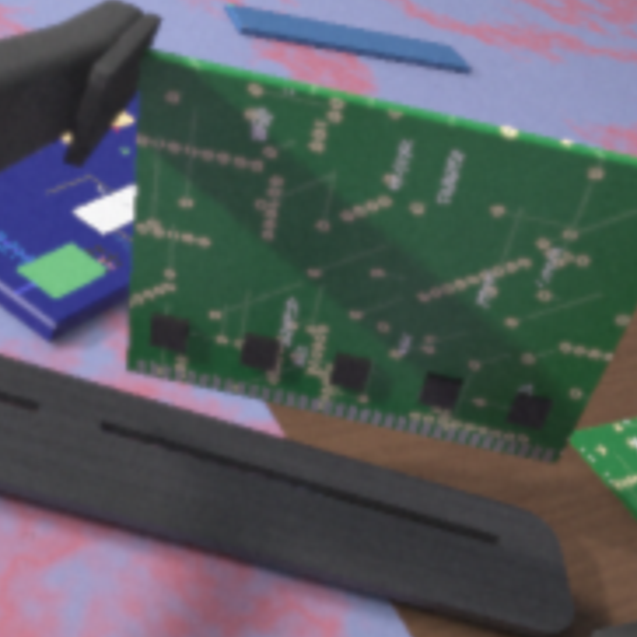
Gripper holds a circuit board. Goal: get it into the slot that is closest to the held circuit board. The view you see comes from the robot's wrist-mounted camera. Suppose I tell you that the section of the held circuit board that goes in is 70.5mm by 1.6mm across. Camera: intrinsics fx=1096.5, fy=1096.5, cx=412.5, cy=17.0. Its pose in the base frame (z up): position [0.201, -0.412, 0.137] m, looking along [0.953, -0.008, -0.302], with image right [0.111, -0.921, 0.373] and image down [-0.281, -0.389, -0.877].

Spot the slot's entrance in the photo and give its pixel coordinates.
[307, 485]

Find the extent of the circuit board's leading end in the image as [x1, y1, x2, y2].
[134, 365, 548, 463]

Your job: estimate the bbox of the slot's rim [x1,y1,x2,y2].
[103, 421, 498, 545]

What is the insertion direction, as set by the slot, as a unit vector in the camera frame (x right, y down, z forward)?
[-0.37, 0.88, 0.30]

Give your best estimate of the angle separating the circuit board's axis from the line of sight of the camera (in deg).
32

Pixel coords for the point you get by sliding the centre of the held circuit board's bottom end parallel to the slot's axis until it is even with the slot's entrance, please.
[304, 497]

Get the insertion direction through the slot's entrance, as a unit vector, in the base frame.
[0.00, 0.00, -1.00]

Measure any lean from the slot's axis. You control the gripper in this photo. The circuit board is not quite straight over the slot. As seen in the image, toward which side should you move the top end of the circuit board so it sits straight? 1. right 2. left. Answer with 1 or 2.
1

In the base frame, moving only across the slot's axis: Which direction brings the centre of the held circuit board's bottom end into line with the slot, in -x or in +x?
+x

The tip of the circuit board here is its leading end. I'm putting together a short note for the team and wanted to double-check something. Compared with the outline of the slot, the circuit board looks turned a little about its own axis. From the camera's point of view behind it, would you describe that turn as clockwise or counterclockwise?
Clockwise

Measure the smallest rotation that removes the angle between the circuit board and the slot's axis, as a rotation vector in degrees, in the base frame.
[8, 20, 0]

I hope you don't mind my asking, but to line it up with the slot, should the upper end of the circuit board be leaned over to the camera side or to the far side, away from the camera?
Far side

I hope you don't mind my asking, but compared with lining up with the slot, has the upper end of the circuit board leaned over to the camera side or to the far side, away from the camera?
Camera side

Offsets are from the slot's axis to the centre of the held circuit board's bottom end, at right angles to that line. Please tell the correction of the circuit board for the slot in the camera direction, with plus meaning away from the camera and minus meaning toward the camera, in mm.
+3 mm

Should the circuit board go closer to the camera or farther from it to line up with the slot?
Farther

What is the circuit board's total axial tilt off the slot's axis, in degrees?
22
